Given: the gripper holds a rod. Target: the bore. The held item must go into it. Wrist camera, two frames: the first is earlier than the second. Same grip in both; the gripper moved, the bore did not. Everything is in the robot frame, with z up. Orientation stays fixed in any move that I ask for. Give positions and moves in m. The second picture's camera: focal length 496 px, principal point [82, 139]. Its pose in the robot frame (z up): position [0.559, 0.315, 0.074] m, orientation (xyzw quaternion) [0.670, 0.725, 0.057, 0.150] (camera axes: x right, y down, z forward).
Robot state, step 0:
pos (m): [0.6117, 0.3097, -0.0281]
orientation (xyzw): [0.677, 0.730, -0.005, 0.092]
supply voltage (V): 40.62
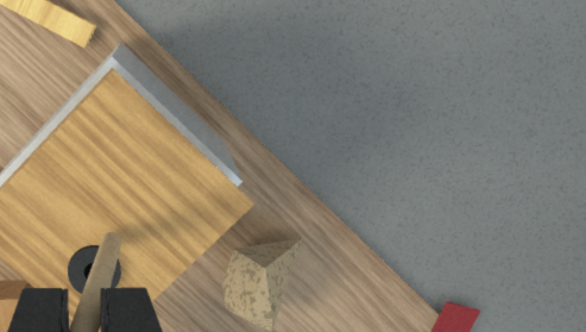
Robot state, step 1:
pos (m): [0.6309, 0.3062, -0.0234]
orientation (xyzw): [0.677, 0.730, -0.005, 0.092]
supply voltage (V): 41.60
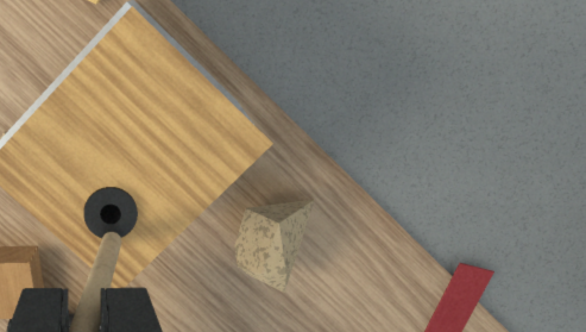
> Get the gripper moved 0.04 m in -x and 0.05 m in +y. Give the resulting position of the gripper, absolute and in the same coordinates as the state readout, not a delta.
[0.5909, 0.3562, -0.0234]
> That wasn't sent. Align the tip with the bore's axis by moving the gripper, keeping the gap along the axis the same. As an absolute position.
[0.6228, 0.3051, -0.0243]
